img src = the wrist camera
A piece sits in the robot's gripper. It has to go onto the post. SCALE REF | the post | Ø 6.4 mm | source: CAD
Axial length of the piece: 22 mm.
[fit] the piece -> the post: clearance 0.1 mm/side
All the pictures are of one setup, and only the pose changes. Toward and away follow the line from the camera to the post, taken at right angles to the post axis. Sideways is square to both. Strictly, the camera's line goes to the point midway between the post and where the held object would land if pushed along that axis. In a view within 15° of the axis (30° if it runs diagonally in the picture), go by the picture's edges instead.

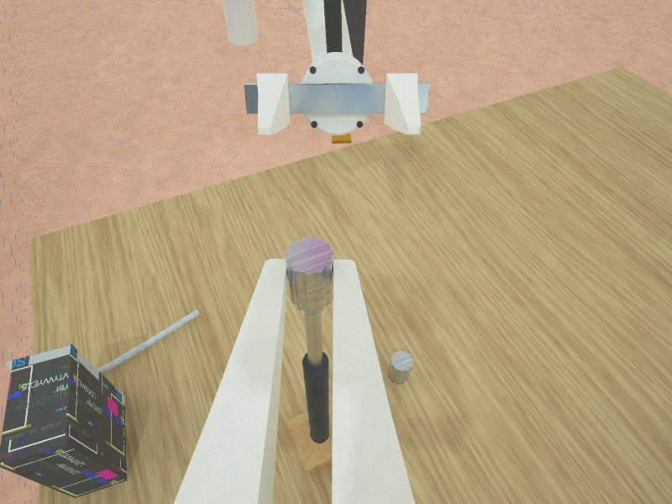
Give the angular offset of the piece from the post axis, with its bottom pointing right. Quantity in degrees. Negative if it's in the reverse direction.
0
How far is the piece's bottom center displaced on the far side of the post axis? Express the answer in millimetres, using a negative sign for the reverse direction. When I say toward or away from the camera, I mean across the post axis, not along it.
0.0
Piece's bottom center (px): [311, 294]
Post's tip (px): [312, 307]
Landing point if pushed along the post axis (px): [312, 307]

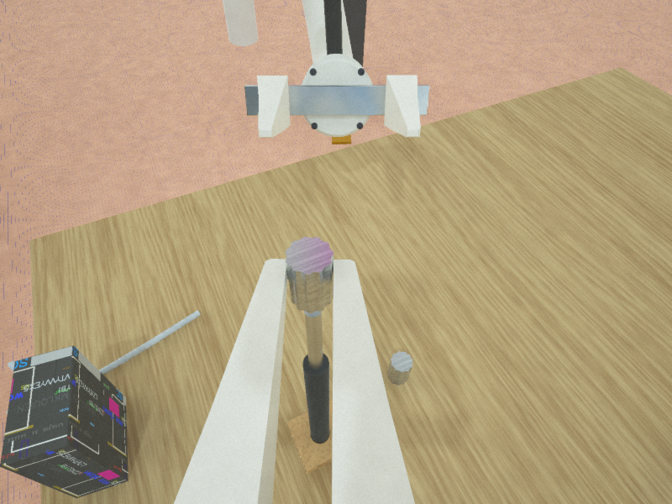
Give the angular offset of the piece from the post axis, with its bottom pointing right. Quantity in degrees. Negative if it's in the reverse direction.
0
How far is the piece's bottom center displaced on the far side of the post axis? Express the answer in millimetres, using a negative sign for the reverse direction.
0.0
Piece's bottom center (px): [311, 294]
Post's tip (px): [312, 309]
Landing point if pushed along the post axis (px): [312, 309]

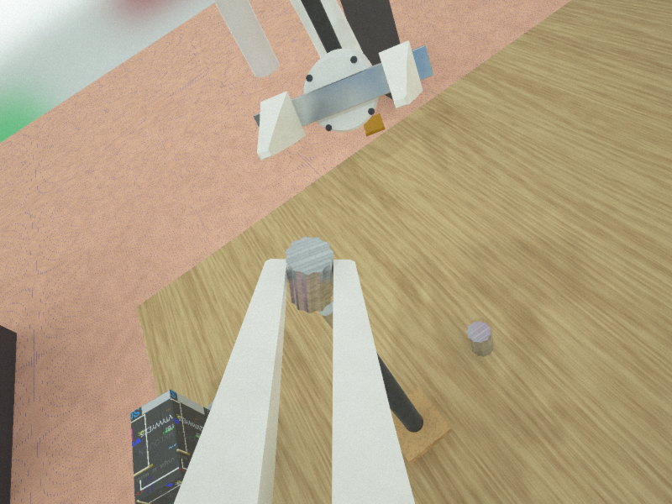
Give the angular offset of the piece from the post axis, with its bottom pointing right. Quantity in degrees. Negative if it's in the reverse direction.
-18
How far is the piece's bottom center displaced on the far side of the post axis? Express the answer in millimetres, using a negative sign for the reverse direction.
-1.3
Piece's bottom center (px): [311, 294]
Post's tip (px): [326, 308]
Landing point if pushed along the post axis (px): [325, 312]
